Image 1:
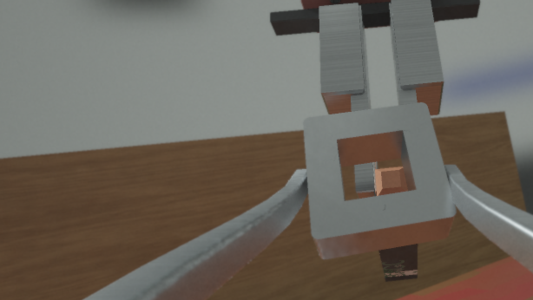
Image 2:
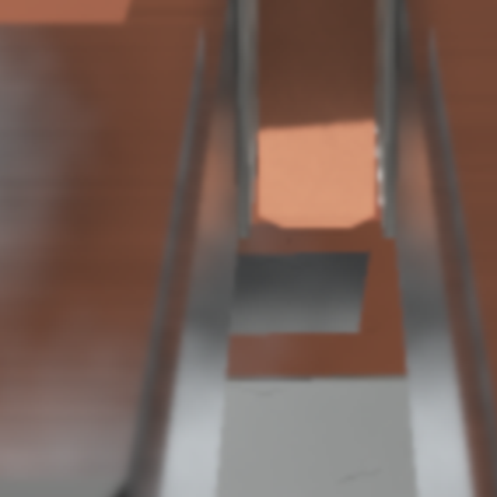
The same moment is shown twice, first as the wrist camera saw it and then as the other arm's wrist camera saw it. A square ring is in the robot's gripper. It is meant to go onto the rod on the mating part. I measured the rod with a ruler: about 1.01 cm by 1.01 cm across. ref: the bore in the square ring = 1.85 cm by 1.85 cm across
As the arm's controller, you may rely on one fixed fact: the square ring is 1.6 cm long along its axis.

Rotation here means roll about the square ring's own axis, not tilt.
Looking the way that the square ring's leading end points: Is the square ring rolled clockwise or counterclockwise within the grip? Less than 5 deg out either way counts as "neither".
counterclockwise

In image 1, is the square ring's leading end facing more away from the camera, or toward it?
away

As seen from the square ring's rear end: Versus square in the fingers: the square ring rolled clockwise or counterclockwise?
counterclockwise

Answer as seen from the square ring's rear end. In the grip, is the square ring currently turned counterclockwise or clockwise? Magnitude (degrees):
counterclockwise, 8 deg

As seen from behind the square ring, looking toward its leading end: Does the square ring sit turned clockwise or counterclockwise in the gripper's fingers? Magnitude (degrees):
counterclockwise, 8 deg
